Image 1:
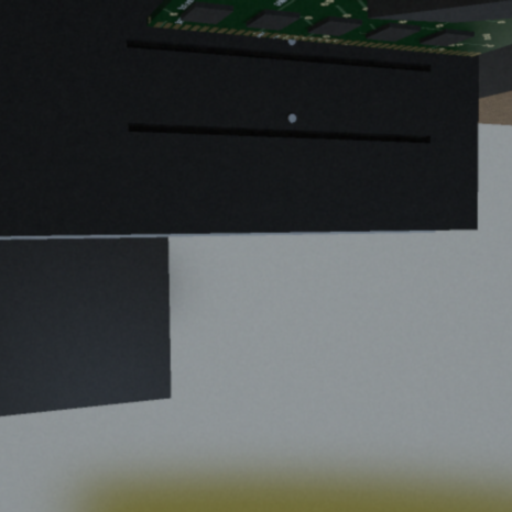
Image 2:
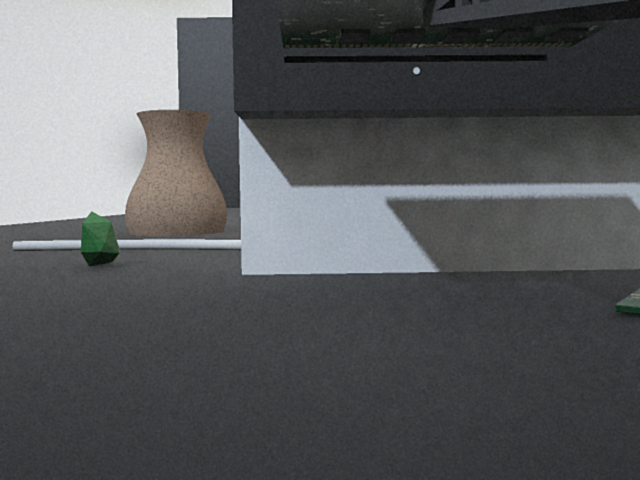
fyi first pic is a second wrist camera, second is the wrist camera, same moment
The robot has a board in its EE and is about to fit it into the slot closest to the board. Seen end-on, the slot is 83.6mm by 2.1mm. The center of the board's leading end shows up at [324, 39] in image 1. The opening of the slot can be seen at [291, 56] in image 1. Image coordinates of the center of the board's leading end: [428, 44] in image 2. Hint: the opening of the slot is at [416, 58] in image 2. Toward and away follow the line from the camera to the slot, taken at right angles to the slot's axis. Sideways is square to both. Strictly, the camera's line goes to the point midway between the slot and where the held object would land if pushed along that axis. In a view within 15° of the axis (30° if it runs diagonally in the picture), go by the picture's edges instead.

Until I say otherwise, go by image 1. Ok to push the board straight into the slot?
Yes. It's lined up and straight, so guide it straight in.
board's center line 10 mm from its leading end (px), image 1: [346, 28]
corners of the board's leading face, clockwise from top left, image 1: [155, 19], [466, 49], [466, 56], [155, 27]
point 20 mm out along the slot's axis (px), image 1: [330, 36]
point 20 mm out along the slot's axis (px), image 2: [429, 42]
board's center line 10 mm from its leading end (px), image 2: [435, 35]
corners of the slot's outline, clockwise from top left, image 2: [288, 56], [542, 54], [542, 61], [288, 62]
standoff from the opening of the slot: 17.6 mm
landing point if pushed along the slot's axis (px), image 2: [417, 58]
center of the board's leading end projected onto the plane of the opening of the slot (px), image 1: [290, 56]
